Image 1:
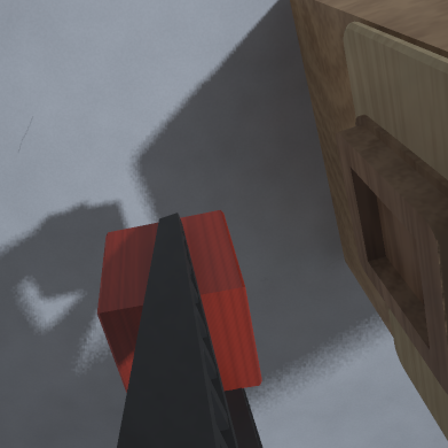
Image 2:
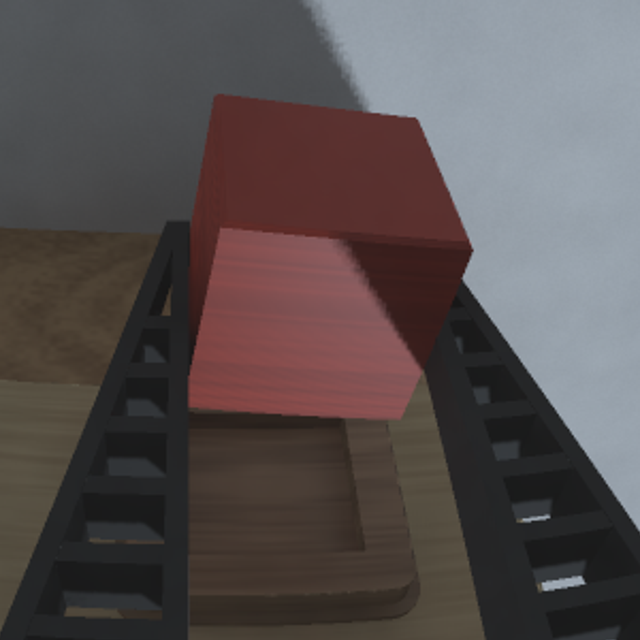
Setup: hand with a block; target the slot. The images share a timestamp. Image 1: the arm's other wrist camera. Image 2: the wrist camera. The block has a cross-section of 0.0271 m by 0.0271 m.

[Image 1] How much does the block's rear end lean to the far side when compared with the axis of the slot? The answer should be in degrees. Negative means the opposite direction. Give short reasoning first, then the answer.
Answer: If it were straight, the block would be seen about 92° from end-on
It's seen about 87° from end-on
Its rear end leans 92 - 87 = 5° to the near side, so its leading end points to the far side
So: -5

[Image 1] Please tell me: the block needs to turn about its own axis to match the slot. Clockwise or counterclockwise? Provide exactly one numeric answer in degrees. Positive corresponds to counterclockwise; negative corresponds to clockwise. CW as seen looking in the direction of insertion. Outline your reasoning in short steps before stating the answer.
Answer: Across its leading end, its midline runs from (233, 245) to (249, 333)
Matched to the slot, that would run from (233, 245) to (249, 333)
So it's rolled about 0°
So: 0
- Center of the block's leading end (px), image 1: (241, 292)
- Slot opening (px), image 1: (387, 252)
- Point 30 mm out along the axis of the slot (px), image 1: (248, 290)
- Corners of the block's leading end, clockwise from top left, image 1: (223, 212), (245, 287), (262, 380), (239, 295)
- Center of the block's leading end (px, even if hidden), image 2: (284, 340)
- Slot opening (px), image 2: (265, 479)
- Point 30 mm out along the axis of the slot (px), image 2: (284, 350)
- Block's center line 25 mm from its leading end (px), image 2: (327, 189)
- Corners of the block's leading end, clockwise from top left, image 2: (187, 268), (362, 284), (393, 419), (186, 406)
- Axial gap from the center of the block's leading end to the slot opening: 31.5 mm
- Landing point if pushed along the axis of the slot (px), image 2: (264, 477)
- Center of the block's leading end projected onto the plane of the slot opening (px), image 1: (386, 252)

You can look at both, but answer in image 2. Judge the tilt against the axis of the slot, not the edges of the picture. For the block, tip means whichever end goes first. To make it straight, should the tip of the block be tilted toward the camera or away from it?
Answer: The tip should be tilted 2° away from the camera.

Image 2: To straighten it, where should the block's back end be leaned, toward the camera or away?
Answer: It should be leaned toward the camera.
